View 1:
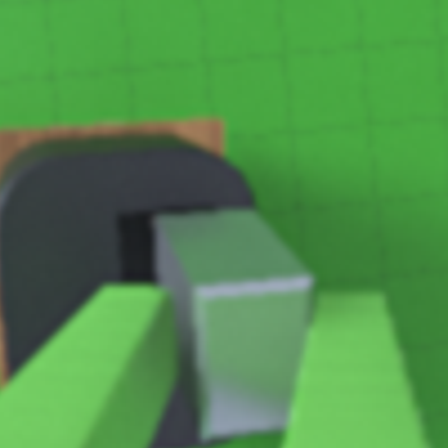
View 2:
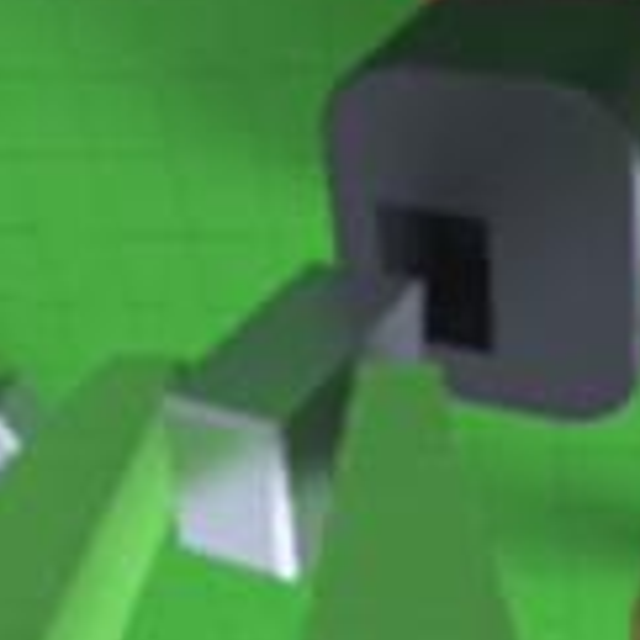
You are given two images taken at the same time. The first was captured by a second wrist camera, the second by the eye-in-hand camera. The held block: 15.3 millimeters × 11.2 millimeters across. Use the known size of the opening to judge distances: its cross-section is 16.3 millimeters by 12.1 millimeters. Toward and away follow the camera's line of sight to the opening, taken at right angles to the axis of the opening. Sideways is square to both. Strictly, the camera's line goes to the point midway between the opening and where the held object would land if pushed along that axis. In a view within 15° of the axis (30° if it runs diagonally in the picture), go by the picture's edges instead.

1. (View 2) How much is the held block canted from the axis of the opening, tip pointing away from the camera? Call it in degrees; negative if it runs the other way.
5
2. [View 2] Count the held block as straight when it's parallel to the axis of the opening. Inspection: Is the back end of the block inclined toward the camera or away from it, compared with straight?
The back end is inclined 5° toward the camera.
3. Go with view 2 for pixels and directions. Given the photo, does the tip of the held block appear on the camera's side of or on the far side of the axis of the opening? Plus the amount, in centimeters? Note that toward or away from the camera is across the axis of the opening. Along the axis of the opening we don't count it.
0.28 cm to the far side
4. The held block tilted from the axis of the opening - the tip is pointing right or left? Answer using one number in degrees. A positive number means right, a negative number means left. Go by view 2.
4
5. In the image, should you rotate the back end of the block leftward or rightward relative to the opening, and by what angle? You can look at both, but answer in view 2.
Rightward, 4°
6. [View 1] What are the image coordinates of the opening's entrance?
[170, 275]
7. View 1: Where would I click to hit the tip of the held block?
[205, 275]
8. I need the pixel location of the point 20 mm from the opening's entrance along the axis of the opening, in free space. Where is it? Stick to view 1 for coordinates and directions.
[196, 310]
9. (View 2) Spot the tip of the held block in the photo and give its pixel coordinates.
[370, 337]
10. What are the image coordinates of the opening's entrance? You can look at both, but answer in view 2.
[435, 279]
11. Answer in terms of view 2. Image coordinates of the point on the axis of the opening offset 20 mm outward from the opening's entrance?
[347, 397]
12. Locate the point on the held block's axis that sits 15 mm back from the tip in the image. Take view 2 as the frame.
[296, 416]
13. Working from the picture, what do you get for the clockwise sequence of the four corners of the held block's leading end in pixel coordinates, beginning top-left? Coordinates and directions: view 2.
[323, 265], [415, 283], [417, 408], [329, 388]
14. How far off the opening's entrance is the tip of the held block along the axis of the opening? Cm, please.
0.93 cm
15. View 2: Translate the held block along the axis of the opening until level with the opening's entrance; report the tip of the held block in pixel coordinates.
[410, 286]
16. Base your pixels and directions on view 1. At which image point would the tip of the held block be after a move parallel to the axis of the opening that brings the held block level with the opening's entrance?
[192, 261]
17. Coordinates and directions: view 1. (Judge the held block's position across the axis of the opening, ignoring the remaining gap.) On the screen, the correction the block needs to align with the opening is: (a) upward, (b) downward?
(b) downward
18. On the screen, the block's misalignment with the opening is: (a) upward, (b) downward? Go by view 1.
(a) upward
